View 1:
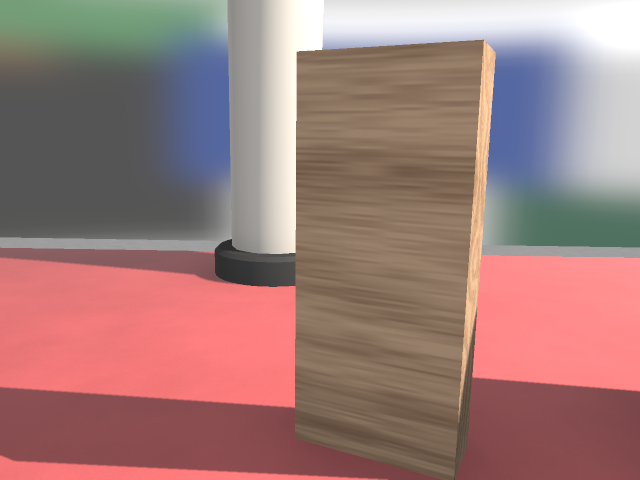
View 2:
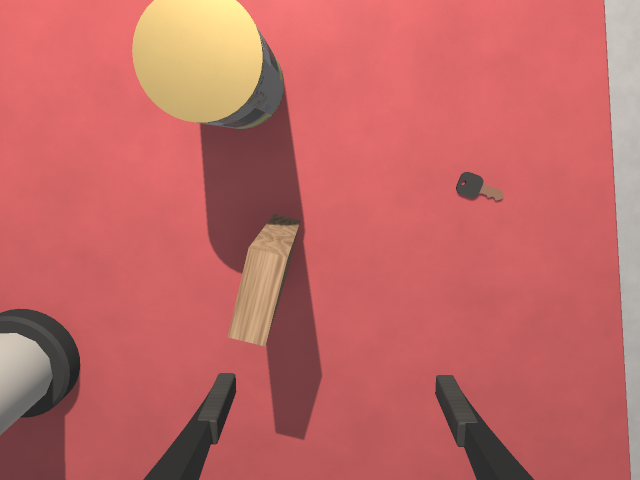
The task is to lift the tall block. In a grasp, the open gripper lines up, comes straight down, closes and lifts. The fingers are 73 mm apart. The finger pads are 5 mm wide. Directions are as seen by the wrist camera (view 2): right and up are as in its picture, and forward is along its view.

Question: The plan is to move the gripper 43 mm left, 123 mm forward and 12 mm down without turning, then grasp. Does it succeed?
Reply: No.

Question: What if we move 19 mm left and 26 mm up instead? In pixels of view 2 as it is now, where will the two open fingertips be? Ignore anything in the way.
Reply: (185, 312) and (384, 313)

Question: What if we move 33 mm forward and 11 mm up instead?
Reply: (249, 334) and (416, 335)

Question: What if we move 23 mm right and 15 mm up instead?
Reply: (298, 343) and (498, 344)

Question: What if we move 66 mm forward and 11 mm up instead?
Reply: (258, 322) and (403, 322)

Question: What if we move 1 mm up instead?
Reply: (236, 380) and (435, 382)

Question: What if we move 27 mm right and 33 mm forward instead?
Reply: (311, 360) and (479, 362)

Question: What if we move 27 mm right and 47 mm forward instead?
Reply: (312, 353) and (469, 354)
